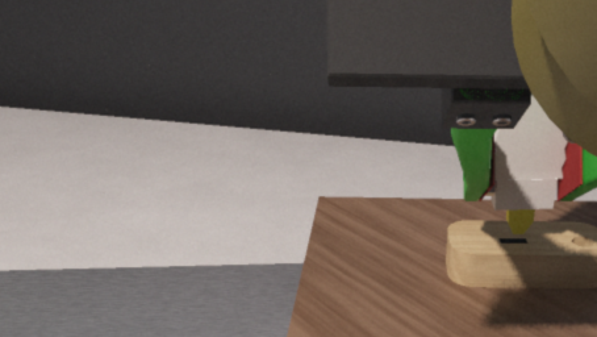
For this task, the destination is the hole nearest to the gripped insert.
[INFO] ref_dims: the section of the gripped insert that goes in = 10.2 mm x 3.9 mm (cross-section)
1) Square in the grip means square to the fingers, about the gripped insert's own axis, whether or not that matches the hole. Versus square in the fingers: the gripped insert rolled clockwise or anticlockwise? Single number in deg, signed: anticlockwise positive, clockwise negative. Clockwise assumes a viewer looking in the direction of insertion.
0
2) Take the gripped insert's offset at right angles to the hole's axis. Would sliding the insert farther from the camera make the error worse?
Yes
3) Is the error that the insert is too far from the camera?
Yes
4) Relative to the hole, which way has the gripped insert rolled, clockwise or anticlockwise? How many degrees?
2° anticlockwise
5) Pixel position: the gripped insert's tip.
[518, 233]
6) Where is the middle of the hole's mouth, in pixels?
[513, 240]
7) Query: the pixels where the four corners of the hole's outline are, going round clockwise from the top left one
[499, 238], [525, 238], [527, 243], [501, 242]
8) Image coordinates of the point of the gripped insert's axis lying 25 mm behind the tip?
[525, 174]
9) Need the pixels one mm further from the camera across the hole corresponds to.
1.1
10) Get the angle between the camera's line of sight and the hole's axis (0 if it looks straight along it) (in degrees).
65
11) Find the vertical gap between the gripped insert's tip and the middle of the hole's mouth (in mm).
3
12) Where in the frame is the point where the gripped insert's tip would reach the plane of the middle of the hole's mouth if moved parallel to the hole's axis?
[517, 238]
